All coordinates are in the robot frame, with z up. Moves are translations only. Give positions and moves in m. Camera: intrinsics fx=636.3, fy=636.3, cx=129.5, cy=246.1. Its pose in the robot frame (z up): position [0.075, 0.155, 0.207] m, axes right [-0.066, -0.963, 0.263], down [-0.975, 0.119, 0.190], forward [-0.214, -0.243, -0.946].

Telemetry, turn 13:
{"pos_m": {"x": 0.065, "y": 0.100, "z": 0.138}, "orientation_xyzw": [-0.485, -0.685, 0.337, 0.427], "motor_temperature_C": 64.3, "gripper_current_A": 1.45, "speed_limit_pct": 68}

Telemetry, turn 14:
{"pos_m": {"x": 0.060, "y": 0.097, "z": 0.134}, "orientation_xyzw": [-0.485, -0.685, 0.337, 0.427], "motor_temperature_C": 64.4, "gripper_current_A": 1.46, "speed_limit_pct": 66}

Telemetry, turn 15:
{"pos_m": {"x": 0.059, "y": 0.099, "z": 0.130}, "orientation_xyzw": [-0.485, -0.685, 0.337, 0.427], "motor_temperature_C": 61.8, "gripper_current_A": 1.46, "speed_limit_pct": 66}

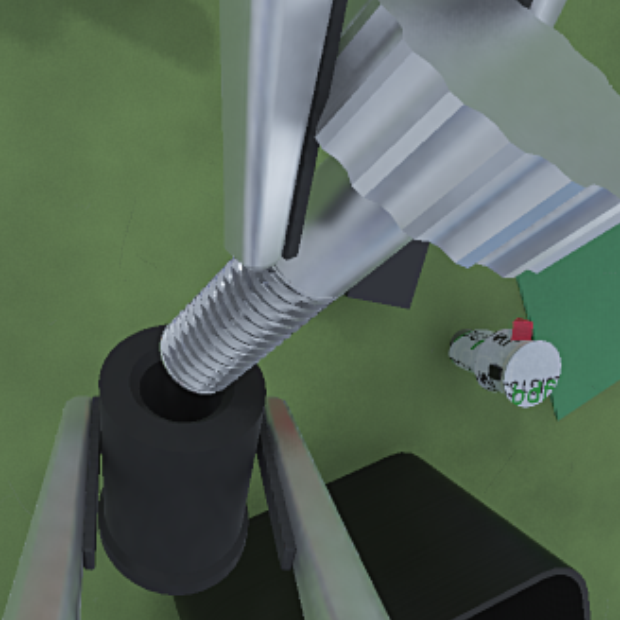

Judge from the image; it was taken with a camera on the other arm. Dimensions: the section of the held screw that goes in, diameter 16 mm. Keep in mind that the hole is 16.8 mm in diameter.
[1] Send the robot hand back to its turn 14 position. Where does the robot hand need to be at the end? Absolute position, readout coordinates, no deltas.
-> {"x": 0.060, "y": 0.097, "z": 0.134}

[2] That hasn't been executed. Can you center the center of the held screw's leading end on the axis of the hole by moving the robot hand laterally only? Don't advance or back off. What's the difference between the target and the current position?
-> {"x": 0.000, "y": 0.002, "z": -0.001}
